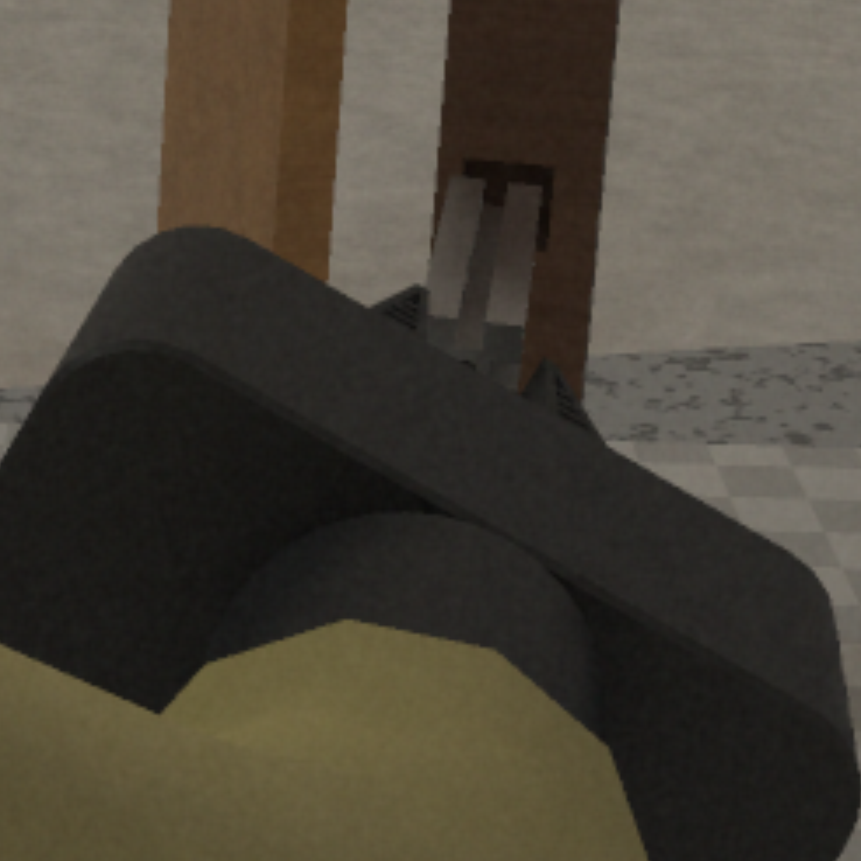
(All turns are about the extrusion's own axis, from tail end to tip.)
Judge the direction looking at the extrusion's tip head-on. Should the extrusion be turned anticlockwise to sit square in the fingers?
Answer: yes
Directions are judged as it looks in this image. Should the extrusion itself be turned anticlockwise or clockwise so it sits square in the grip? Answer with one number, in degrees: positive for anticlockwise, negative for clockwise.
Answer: -24.3
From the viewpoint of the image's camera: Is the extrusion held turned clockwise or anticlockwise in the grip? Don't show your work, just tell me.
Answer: anticlockwise
